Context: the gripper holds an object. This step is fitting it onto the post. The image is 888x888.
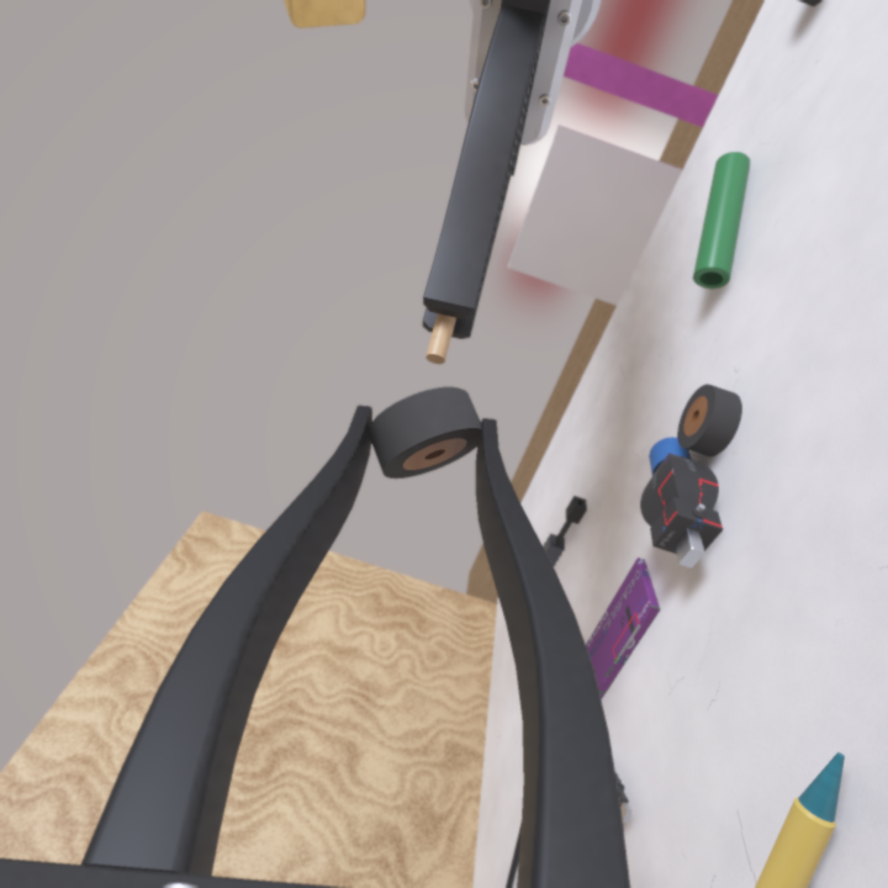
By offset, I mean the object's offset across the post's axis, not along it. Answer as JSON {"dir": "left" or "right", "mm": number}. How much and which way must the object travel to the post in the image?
{"dir": "right", "mm": 0.8}
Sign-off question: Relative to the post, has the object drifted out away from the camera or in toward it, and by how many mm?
In toward the camera, 2.1 mm
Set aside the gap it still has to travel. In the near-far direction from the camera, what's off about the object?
It's too near the camera.
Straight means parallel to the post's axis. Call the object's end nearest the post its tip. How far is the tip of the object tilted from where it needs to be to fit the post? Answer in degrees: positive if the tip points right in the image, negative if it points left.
-34.3°
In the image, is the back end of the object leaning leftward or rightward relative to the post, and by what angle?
Rightward, 34.3°
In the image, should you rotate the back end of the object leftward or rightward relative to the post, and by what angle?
Leftward, 34.3°
